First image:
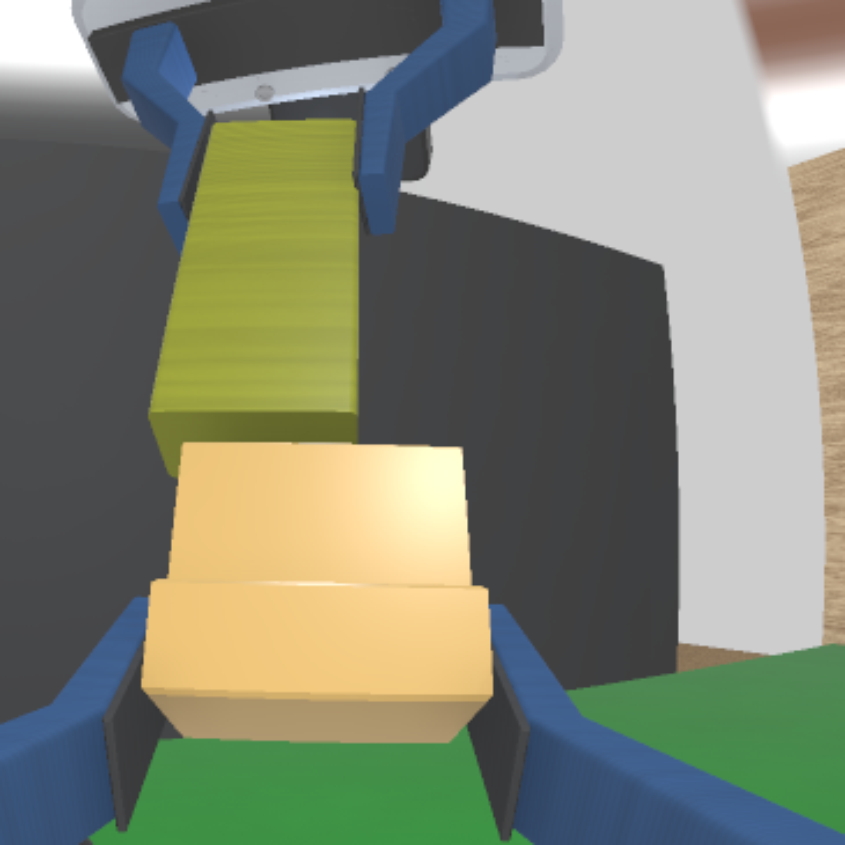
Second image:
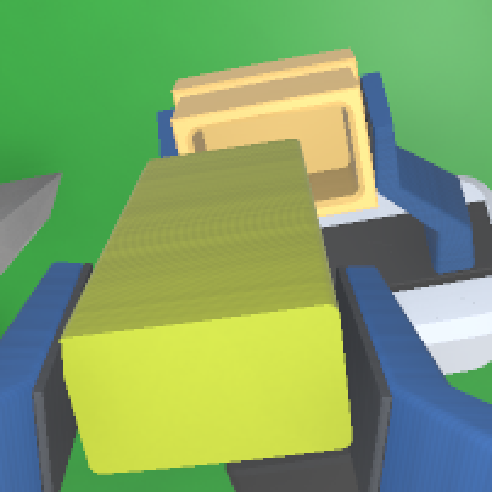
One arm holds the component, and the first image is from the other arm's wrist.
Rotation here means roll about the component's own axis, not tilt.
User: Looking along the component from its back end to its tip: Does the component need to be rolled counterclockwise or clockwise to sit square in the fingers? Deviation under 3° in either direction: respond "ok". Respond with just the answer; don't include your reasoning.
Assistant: clockwise
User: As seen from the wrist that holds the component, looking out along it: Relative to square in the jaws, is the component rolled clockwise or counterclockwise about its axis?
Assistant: counterclockwise
